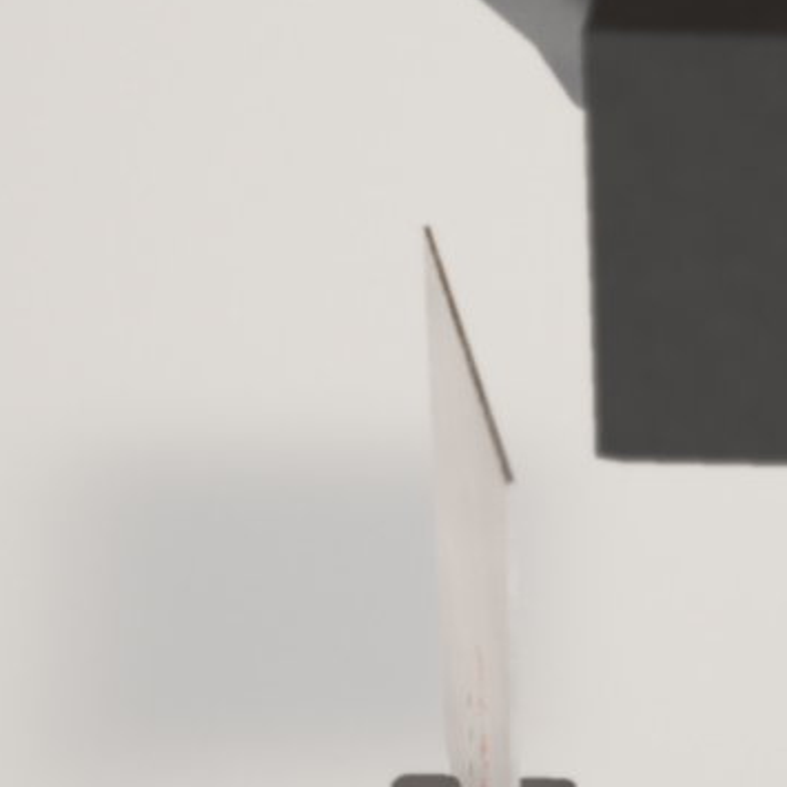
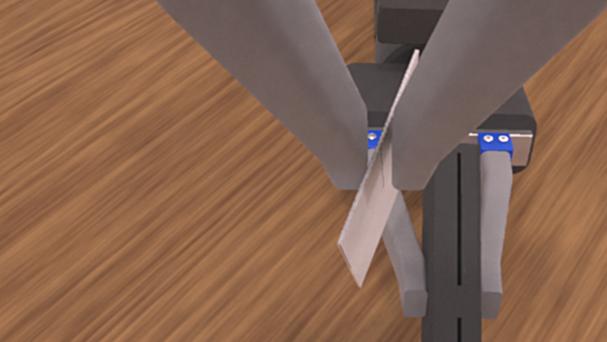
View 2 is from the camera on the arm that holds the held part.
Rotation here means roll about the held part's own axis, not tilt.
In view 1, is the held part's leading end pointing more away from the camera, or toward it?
Toward

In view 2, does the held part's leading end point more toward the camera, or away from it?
Away

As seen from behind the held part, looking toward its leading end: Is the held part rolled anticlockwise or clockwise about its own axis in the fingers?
Clockwise
